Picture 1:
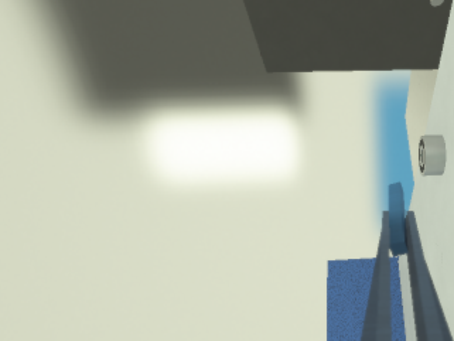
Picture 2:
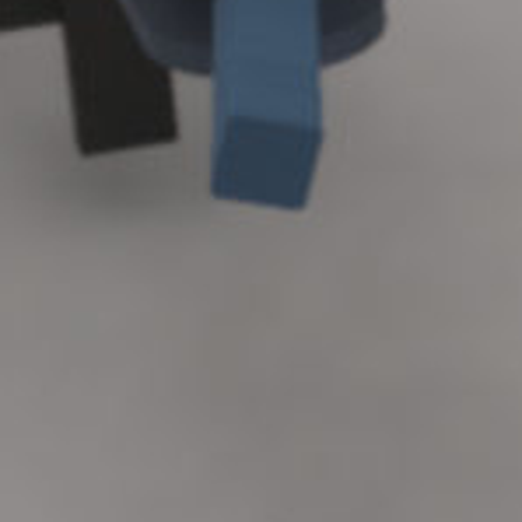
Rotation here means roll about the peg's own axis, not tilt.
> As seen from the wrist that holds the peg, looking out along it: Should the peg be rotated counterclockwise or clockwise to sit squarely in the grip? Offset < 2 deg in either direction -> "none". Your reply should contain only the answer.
clockwise
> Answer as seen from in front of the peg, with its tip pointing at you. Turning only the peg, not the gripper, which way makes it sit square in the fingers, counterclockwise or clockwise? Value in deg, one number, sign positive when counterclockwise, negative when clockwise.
17
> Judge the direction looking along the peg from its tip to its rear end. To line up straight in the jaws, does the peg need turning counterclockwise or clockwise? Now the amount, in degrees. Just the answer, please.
counterclockwise, 17 deg
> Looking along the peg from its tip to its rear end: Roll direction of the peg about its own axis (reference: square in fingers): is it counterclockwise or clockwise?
clockwise
